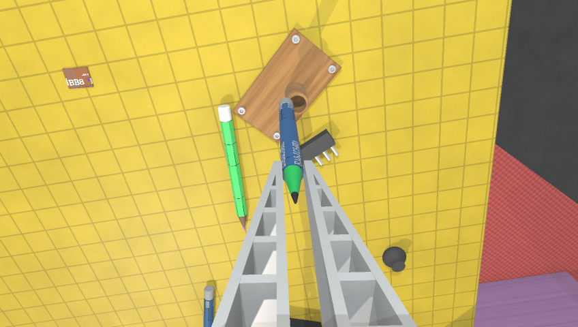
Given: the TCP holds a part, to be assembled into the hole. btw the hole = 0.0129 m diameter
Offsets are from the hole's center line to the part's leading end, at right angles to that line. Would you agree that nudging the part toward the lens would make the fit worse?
Yes
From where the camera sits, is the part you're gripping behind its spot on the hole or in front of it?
In front
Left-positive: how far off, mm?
8.1 mm
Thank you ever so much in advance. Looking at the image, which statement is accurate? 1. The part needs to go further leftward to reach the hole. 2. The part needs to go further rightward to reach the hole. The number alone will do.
2
